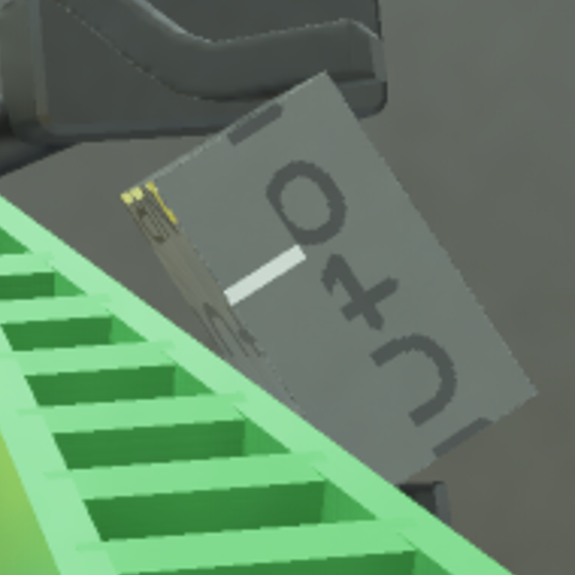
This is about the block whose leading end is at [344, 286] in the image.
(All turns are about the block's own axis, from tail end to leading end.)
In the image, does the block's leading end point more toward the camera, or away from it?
Toward
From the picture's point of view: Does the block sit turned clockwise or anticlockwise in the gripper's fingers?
Anticlockwise
